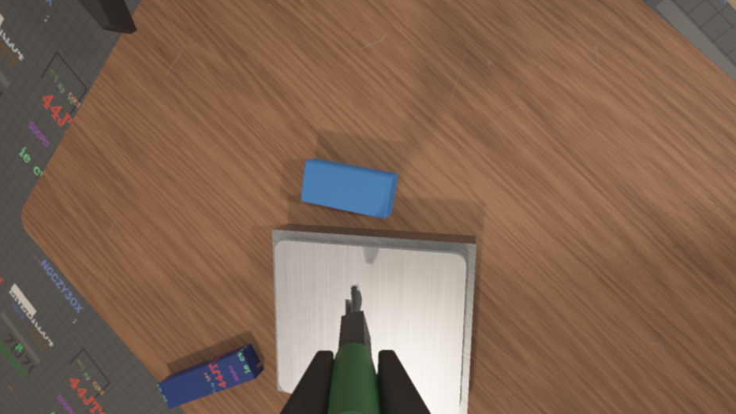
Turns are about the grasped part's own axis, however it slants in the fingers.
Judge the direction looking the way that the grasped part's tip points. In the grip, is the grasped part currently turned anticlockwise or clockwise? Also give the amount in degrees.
15° anticlockwise

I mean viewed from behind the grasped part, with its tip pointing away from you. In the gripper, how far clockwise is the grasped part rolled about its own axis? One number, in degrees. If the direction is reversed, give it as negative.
-15

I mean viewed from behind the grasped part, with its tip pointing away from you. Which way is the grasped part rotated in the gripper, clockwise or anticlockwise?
anticlockwise
